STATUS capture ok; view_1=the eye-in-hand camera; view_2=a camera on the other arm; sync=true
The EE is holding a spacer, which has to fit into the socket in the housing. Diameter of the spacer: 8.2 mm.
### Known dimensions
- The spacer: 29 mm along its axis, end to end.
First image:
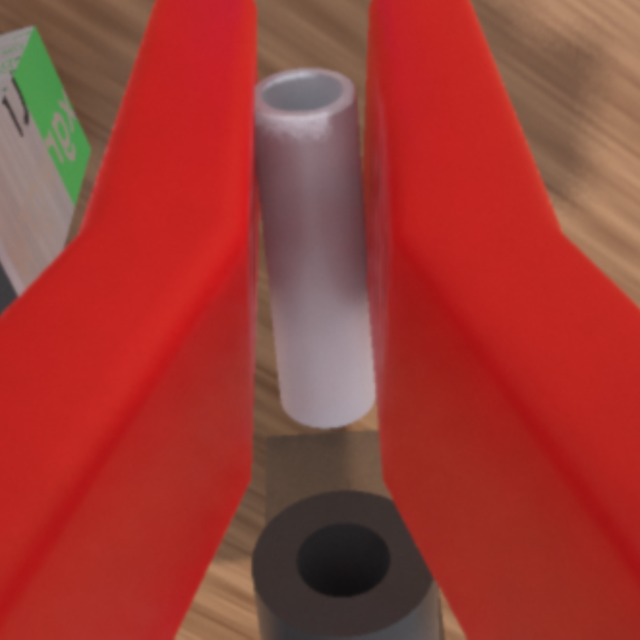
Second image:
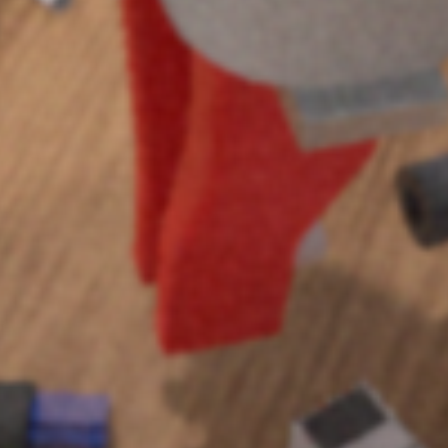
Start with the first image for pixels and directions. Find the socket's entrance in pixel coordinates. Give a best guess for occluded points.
(343,559)
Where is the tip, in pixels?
(328,394)
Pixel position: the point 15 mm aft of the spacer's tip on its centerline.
(315,250)
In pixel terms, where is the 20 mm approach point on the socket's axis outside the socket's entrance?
(329,393)
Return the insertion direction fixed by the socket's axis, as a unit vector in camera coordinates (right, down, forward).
[0.08, 0.88, 0.47]
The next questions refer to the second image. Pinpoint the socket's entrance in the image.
(413,208)
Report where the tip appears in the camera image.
(319,237)
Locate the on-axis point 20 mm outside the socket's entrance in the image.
(318,236)
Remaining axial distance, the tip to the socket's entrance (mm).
19.9 mm
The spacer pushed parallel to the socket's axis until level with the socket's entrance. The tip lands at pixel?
(413,208)
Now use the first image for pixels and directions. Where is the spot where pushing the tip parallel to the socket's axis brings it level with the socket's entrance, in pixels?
(342,559)
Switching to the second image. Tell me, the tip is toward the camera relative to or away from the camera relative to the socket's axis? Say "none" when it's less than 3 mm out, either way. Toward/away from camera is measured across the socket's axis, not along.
none
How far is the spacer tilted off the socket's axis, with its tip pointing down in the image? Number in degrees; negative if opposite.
0
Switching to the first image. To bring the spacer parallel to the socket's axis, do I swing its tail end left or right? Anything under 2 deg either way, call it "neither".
neither
